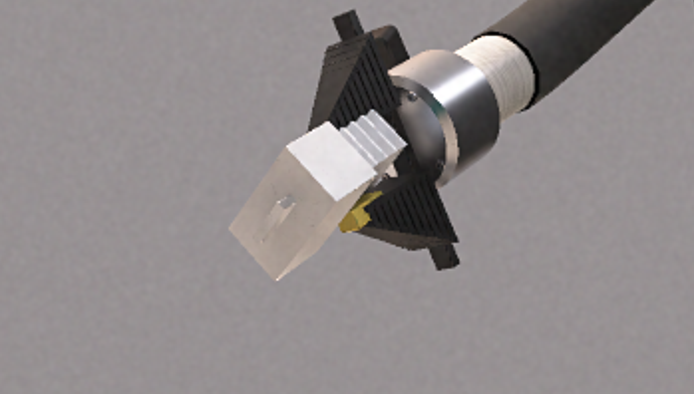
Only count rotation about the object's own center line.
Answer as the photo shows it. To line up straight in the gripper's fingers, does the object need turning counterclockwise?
No
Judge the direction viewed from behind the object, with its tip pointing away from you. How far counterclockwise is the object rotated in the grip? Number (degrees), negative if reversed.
-28
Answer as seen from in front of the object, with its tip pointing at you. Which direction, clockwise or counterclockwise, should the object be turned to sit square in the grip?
Clockwise
